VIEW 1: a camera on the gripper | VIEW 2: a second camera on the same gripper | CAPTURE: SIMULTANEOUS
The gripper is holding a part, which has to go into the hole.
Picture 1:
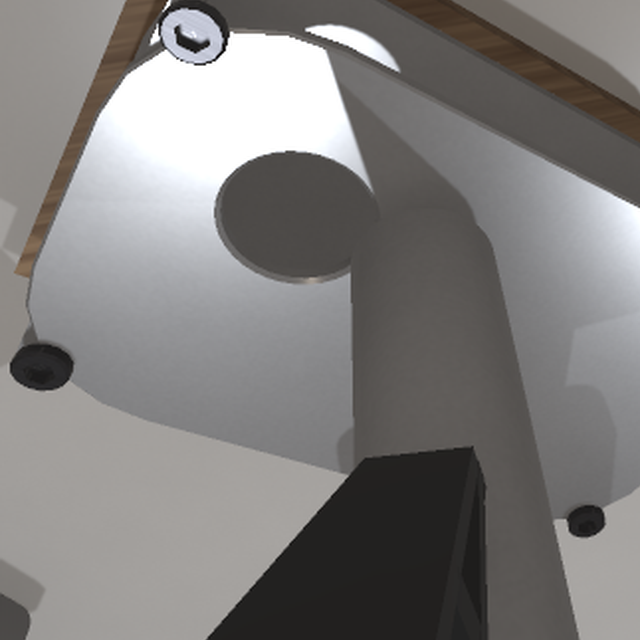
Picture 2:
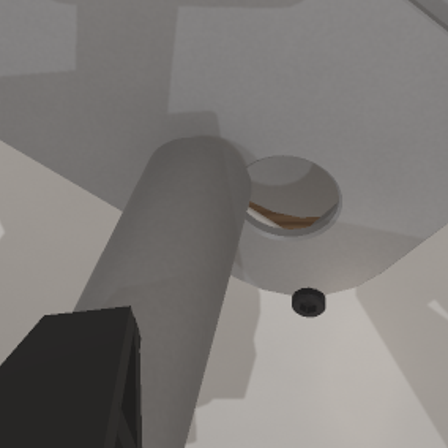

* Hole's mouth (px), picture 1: [299, 221]
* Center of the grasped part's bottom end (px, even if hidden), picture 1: [423, 256]
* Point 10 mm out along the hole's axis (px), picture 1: [292, 266]
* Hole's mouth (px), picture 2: [285, 200]
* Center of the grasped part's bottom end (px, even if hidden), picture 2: [200, 177]
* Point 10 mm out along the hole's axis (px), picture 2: [280, 240]
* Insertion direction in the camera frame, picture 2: [0.12, -0.62, 0.78]
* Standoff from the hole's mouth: 2.5 mm
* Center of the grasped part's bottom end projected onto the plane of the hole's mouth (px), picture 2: [203, 167]
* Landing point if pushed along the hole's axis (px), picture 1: [422, 245]
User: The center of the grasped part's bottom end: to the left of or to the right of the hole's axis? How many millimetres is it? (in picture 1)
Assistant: Right, 15.4 mm
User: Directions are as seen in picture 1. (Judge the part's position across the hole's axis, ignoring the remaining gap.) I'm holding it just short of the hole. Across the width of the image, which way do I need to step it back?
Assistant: To the left.
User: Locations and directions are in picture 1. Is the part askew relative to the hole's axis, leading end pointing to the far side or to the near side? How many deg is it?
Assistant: Near side, 3°
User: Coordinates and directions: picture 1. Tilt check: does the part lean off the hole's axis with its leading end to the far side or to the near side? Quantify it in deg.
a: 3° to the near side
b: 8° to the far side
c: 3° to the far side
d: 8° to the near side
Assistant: a
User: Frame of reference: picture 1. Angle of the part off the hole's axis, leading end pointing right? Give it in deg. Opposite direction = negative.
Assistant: -3
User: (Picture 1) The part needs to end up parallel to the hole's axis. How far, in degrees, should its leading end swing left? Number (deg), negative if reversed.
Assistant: -3
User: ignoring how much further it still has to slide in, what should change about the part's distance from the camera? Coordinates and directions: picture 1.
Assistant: make it closer
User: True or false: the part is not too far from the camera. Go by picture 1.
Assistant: False
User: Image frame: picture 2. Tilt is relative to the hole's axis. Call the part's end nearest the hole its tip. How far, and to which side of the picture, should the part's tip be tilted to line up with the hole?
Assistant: 3° to the left
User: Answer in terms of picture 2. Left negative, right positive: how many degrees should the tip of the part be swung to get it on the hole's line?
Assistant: -3°
